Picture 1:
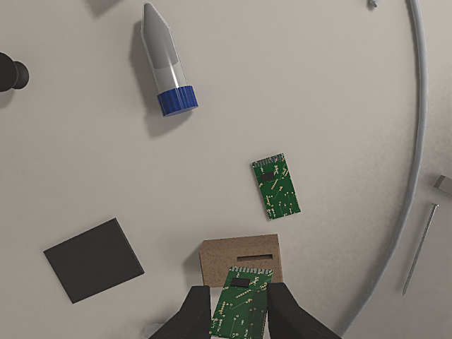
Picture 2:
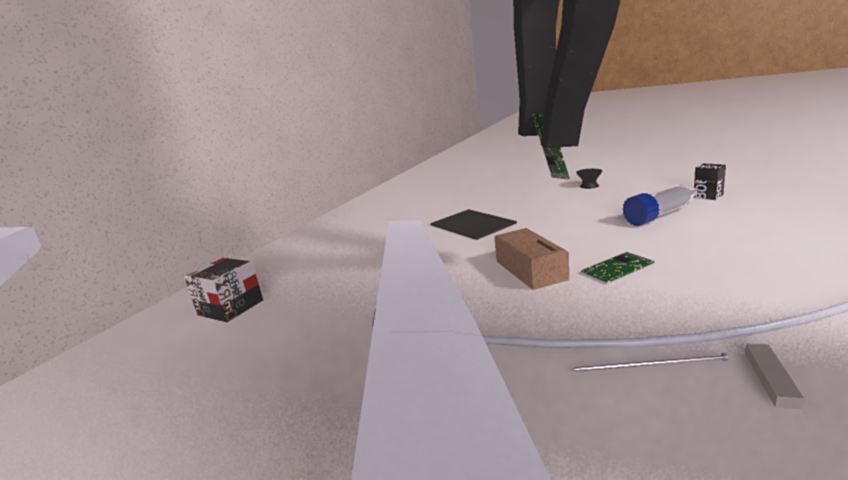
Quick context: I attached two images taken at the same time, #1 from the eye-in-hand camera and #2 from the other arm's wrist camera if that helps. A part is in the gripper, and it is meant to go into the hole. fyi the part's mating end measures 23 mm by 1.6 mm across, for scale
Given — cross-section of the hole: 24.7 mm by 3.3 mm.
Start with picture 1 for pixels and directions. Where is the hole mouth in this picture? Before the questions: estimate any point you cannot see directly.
[254, 258]

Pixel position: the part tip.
[251, 268]

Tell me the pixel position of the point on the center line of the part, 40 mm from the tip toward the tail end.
[236, 329]

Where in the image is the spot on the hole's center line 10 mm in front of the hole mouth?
[254, 264]

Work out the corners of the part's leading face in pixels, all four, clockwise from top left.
[230, 266], [272, 269], [273, 271], [230, 268]

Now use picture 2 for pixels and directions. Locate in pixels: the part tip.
[560, 178]

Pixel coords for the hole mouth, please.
[544, 244]

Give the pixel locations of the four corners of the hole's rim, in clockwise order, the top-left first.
[533, 239], [537, 238], [556, 249], [551, 250]

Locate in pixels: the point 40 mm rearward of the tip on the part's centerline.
[542, 119]

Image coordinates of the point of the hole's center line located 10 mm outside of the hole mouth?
[543, 230]

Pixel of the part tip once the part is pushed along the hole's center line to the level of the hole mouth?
[563, 240]

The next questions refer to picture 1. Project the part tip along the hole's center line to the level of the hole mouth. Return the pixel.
[253, 238]

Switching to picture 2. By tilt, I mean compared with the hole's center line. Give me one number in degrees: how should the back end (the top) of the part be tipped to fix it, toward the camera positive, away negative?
+3°

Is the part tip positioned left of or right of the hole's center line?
right

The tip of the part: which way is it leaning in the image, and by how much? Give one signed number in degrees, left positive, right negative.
-14°

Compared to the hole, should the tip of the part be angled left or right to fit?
Left.

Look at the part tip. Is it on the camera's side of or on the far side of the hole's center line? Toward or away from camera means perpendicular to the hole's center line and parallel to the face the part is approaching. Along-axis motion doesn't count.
far side

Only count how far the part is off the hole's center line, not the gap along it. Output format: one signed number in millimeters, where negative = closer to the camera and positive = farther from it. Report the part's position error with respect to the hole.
6.4

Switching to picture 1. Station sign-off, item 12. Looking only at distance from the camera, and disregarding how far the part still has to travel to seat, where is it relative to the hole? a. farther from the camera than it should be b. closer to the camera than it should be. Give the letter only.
b

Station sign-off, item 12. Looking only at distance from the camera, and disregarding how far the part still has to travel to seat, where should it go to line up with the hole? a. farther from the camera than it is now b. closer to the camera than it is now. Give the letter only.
a
